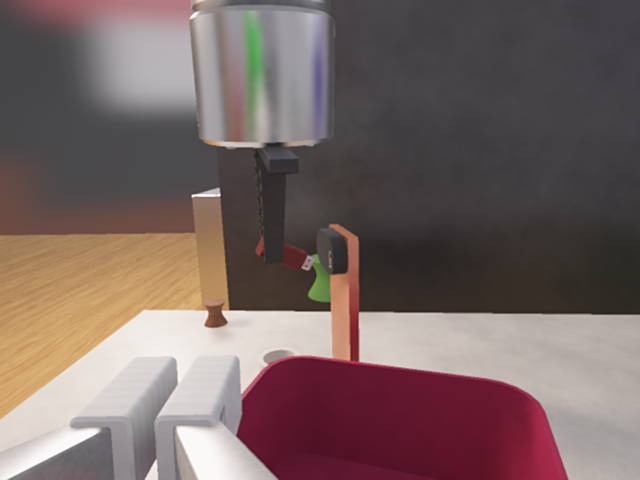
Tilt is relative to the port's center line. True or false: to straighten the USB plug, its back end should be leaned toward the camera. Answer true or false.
false
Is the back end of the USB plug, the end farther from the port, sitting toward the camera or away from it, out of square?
Toward the camera
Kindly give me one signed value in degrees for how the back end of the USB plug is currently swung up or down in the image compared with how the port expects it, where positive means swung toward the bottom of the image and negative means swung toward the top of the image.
-21°
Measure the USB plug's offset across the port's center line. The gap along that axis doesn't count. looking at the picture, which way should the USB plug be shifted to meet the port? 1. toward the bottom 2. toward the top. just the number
2
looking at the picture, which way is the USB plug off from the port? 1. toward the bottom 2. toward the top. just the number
1
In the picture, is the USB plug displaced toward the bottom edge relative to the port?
Yes
